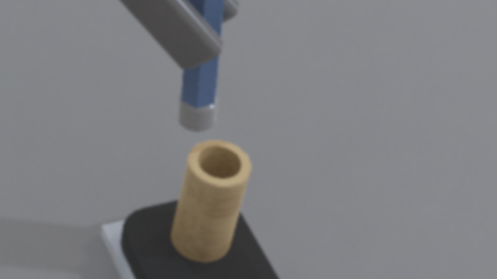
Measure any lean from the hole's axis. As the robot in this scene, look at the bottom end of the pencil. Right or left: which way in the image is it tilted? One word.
right

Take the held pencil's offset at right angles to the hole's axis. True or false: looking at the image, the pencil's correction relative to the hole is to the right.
True

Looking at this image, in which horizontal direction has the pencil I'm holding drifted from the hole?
To the left.

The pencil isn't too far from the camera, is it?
No, it isn't.

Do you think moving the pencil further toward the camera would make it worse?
Yes
